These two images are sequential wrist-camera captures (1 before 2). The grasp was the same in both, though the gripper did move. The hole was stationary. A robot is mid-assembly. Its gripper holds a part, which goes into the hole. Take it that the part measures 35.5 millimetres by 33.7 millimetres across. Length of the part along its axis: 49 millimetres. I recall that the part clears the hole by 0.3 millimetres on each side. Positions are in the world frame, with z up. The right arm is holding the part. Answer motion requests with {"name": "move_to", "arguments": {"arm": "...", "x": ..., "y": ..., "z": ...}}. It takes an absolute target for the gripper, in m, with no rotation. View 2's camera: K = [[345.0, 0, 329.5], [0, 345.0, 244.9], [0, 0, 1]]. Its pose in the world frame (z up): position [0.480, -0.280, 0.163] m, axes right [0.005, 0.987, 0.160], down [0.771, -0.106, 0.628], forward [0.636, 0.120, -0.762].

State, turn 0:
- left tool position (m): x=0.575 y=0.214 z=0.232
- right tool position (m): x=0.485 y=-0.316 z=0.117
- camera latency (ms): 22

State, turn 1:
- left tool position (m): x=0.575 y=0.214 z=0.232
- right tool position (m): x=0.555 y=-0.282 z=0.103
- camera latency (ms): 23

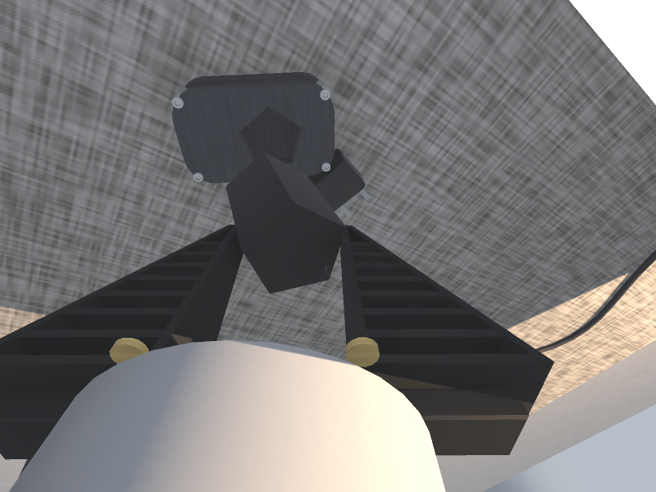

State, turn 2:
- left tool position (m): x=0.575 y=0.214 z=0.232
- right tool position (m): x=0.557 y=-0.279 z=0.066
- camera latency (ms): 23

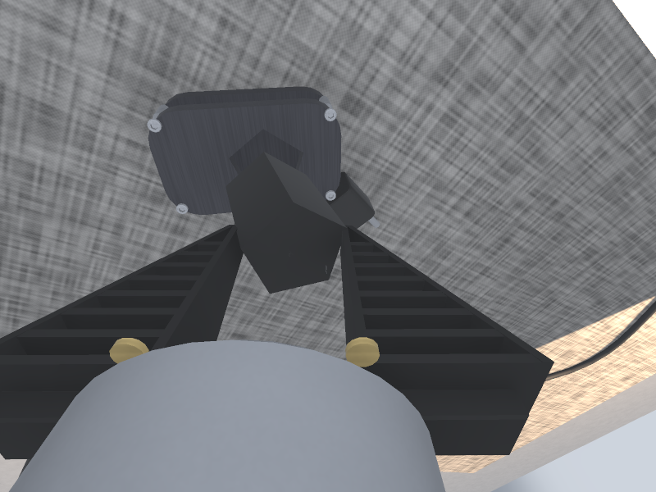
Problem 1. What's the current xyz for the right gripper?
x=0.557 y=-0.279 z=0.066

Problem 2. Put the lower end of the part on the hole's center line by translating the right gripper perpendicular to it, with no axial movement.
{"name": "move_to", "arguments": {"arm": "right", "x": 0.557, "y": -0.279, "z": 0.066}}
